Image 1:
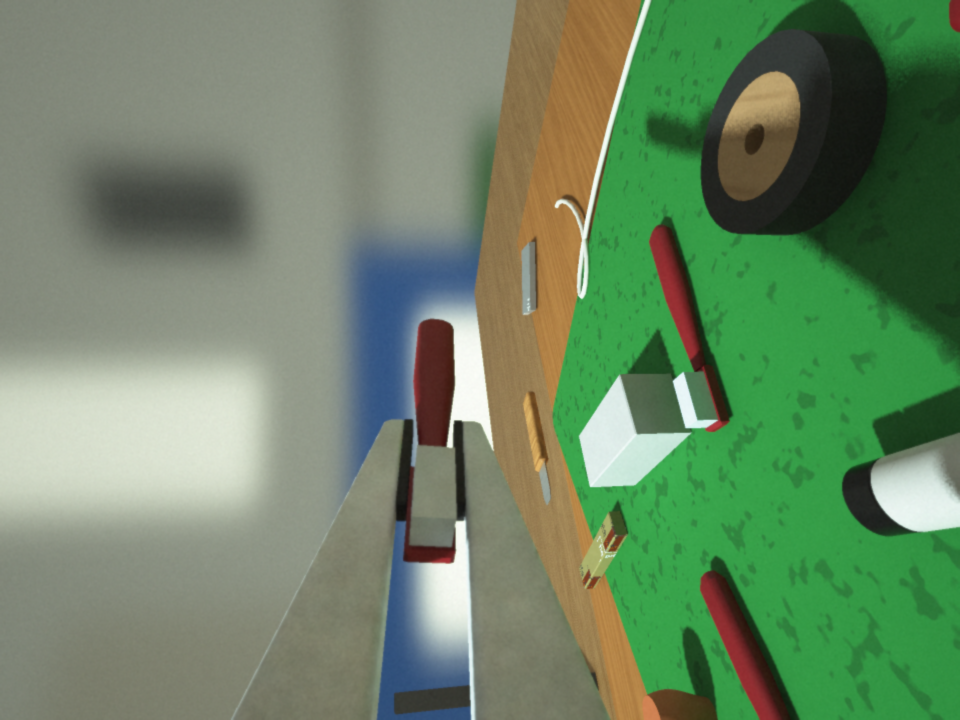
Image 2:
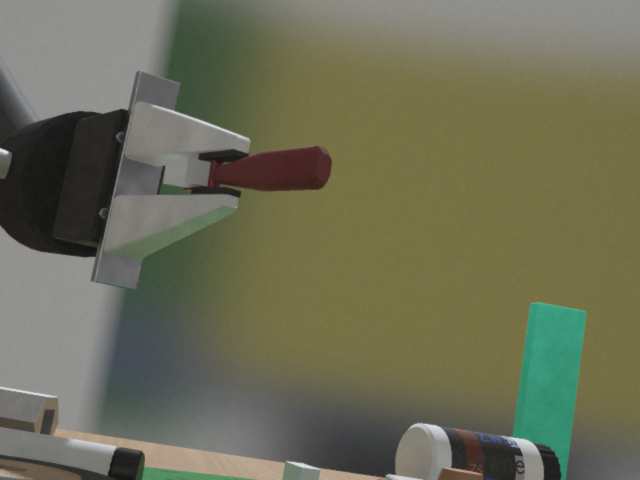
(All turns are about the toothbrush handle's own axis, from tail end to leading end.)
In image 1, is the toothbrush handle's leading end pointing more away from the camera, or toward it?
away
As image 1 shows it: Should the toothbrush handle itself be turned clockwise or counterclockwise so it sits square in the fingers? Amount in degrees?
counterclockwise, 4°
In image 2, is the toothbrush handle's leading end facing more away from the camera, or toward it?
toward
